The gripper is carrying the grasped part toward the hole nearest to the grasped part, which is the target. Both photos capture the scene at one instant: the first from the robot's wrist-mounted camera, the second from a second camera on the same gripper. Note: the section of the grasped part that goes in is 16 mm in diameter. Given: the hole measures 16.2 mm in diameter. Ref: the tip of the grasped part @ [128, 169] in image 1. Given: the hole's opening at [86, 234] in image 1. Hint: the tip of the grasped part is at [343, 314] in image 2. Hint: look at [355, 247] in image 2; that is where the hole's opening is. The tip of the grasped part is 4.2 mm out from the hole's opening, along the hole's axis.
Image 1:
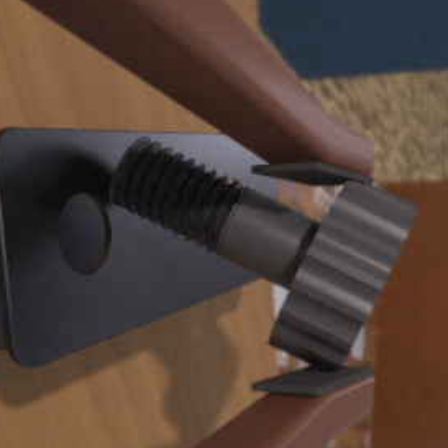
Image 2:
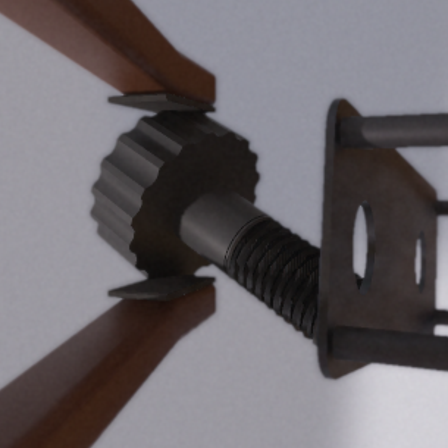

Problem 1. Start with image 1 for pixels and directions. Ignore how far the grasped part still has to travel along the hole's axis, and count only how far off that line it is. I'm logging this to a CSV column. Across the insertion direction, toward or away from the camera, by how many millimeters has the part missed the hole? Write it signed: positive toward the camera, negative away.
-9.2
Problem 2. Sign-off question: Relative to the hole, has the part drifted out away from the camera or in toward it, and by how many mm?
Out away from the camera, 9.2 mm
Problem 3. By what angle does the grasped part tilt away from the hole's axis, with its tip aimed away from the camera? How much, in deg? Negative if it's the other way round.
-15
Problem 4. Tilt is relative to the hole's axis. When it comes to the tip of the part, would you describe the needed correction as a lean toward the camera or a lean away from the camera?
Away
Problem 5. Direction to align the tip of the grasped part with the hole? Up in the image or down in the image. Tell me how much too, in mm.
down, 12.6 mm
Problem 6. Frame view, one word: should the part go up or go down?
down
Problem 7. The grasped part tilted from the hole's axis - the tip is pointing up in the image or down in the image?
up
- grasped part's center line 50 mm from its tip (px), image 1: [347, 278]
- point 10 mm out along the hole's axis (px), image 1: [130, 233]
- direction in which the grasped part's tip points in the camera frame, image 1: [-0.90, -0.44, 0.00]
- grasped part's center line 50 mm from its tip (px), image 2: [175, 192]
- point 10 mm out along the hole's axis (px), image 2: [300, 244]
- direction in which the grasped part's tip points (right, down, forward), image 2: [0.66, 0.44, -0.61]
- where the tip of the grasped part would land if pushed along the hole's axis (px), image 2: [366, 316]
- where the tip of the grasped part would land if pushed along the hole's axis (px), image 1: [111, 170]
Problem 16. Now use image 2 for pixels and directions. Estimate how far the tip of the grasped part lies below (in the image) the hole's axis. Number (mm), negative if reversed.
+12.1
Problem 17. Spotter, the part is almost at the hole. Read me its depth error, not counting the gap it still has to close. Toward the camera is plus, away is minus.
-9.9 mm
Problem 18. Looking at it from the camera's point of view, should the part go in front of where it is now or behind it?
front
